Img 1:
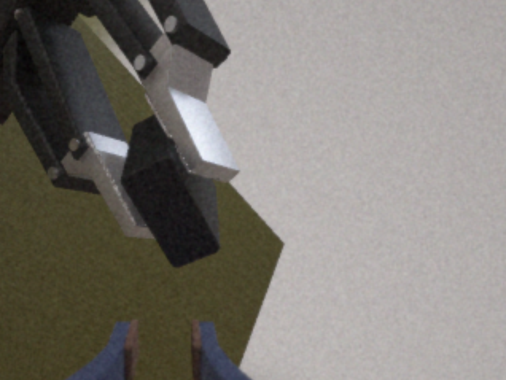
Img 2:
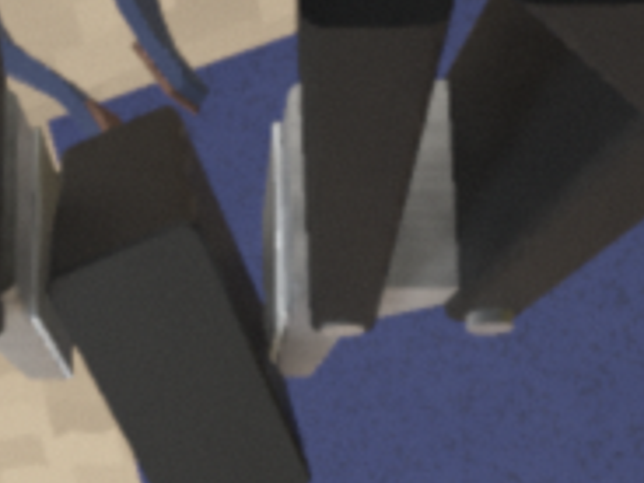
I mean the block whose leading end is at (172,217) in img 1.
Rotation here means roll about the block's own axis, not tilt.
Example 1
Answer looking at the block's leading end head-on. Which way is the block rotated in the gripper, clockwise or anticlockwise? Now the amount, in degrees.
clockwise, 22°
